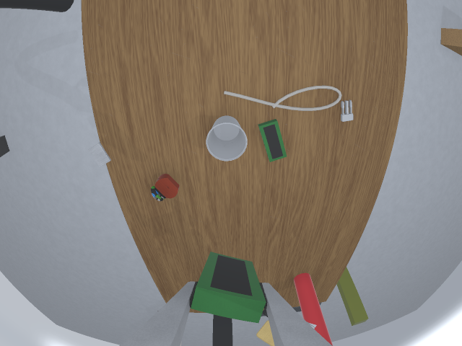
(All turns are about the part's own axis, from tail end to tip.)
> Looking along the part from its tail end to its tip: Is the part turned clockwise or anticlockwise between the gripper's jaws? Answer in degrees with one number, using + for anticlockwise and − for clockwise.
-13
